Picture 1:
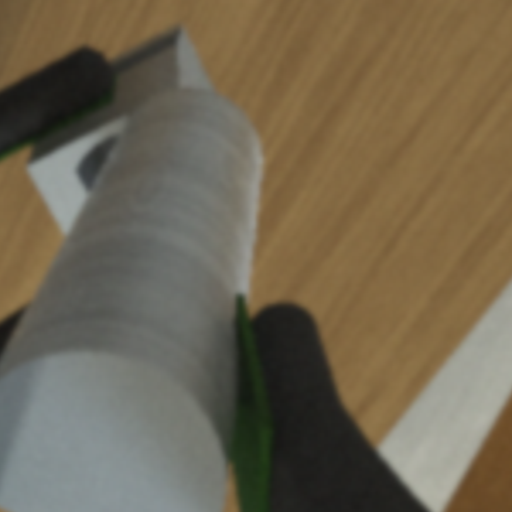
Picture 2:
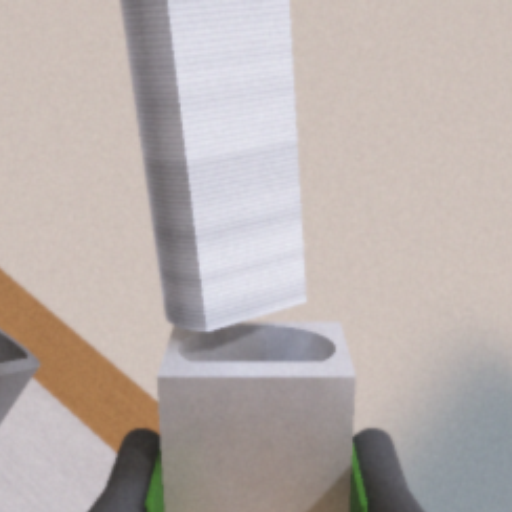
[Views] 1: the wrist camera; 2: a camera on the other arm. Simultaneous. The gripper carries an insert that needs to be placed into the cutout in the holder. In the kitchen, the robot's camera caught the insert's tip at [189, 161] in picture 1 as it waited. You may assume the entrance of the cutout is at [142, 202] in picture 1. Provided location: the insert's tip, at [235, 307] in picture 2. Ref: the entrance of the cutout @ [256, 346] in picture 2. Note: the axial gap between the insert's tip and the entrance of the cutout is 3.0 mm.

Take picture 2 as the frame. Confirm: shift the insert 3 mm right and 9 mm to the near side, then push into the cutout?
No. Swing the insert's back end 5 deg right and 3 deg to the far side, pivoting on its tip. Twist it 34 deg clockwise, as seen from its back end. Then make that move, and slide it straight in.
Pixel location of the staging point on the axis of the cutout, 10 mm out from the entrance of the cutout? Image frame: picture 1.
[141, 225]
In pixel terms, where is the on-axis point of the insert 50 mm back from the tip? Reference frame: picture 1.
[155, 271]
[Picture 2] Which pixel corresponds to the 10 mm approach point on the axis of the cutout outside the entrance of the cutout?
[256, 272]
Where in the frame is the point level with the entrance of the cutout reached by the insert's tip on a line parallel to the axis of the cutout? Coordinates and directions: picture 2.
[235, 328]
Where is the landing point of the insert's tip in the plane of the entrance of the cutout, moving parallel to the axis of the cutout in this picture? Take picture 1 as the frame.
[188, 155]
